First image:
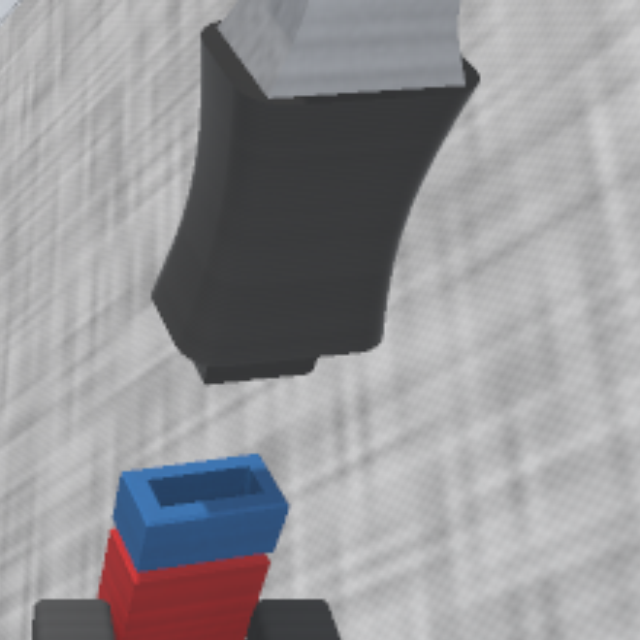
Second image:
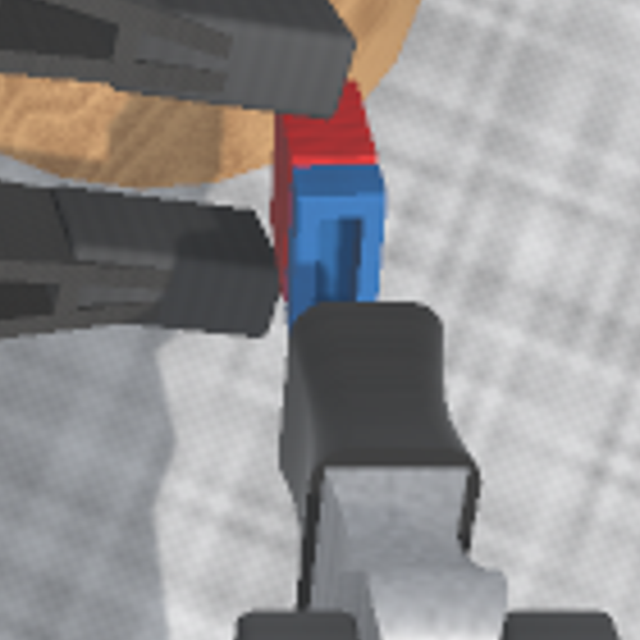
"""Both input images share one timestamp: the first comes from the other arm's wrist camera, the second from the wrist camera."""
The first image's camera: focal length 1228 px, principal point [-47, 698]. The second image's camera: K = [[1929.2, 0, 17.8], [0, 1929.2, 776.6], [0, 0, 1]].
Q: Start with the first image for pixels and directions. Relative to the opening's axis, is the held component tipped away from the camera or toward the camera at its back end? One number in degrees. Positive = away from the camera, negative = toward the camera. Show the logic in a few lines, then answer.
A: If it were straight, the held component would be seen about 55° from end-on
It's seen about 54° from end-on
Its back end leans 55 - 54 = 1° toward the camera, so its leading end points away from the camera
Answer: -1
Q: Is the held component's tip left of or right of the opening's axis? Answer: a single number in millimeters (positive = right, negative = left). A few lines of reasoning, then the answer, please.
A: Leading end at [250, 367], opening at [205, 486]
Gap along the axis ≈ 15.7 mm
Pushed straight in, it lands at [218, 484]
Its miss has a component of 12.4 px right
Scale that way ≈ 9.07 px/mm
Offset = 12.4 / 9.07 = 1.4 mm
Answer: 1.4
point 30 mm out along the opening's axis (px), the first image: [269, 240]
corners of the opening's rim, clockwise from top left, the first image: [146, 479], [248, 465], [264, 492], [160, 507]
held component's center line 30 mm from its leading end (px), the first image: [334, 69]
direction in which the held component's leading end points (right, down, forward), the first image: [-0.04, 0.61, 0.79]
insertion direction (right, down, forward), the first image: [-0.04, 0.62, 0.78]
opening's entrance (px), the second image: [337, 272]
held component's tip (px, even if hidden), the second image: [352, 364]
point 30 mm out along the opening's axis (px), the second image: [370, 429]
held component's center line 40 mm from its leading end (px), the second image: [396, 611]
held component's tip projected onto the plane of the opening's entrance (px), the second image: [336, 286]
